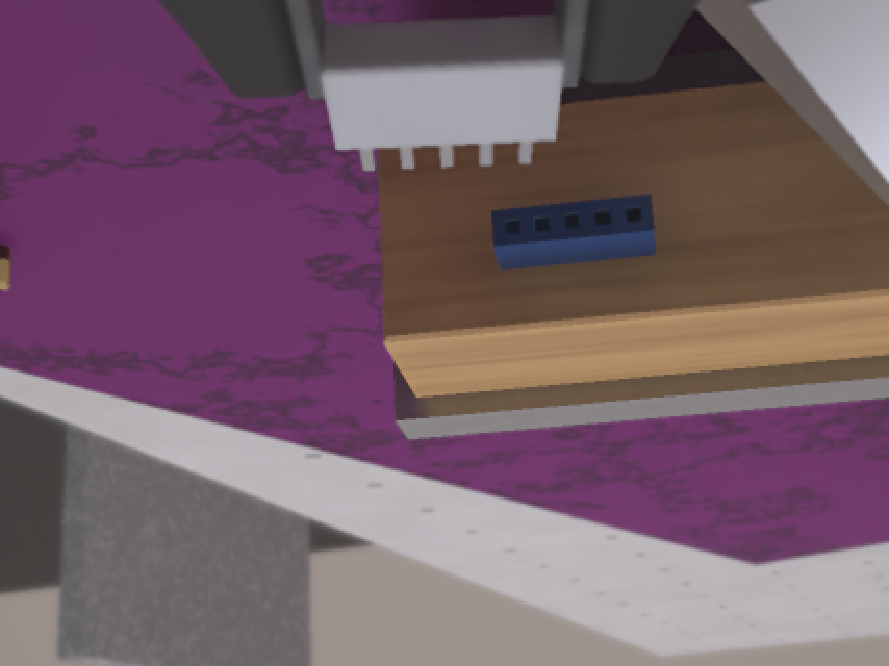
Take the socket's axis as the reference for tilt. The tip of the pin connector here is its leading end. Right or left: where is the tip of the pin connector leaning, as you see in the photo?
left
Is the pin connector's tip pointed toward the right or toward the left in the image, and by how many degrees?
Toward the left, 8°
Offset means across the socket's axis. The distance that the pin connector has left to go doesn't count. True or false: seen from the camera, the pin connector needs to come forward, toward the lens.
False
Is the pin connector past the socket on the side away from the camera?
No
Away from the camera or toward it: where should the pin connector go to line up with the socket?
Away from it
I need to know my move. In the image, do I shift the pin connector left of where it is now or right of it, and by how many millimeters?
Right of it, 10.8 mm
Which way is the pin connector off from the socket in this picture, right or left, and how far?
Left, 10.8 mm
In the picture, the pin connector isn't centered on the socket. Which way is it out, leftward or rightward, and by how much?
Leftward, 10.8 mm
